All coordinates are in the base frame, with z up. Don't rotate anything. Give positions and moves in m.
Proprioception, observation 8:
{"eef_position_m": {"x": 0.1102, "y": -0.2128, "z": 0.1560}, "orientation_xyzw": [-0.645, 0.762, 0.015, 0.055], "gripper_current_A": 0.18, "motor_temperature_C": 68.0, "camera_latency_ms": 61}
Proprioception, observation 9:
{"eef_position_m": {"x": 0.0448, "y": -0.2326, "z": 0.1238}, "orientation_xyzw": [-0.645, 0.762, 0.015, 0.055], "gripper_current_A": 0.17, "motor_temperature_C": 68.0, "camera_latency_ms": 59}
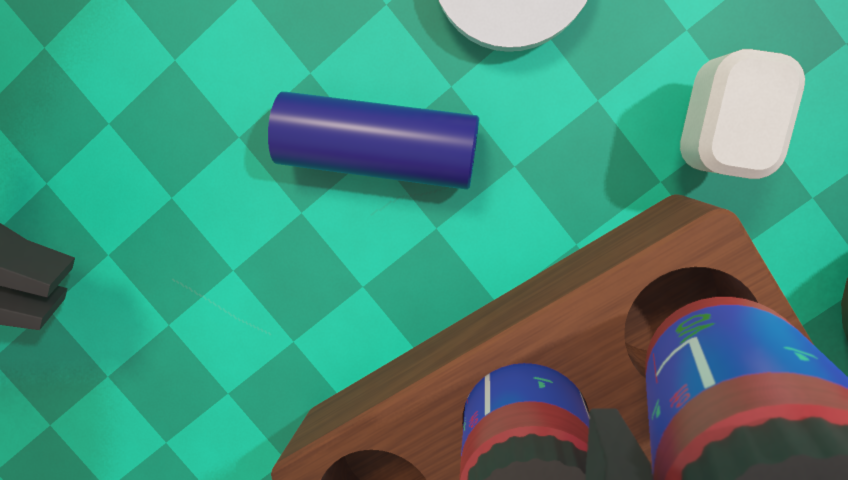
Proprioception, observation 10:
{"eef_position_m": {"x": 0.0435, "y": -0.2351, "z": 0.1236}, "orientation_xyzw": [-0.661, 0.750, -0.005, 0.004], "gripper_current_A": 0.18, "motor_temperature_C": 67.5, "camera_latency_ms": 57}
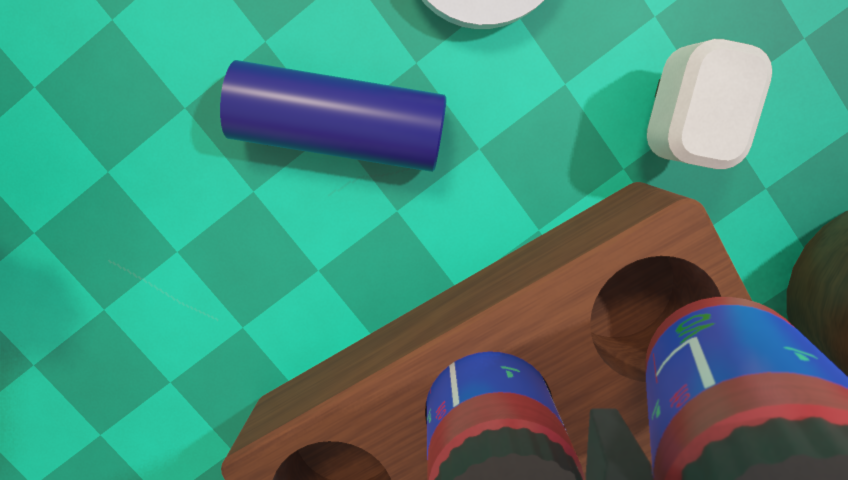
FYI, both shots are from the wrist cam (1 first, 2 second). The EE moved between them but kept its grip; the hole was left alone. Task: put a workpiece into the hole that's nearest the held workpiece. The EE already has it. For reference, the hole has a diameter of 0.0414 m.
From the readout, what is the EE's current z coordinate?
0.1236 m
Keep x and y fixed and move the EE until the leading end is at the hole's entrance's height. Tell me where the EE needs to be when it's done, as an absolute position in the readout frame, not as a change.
{"x": 0.0435, "y": -0.2351, "z": 0.0965}
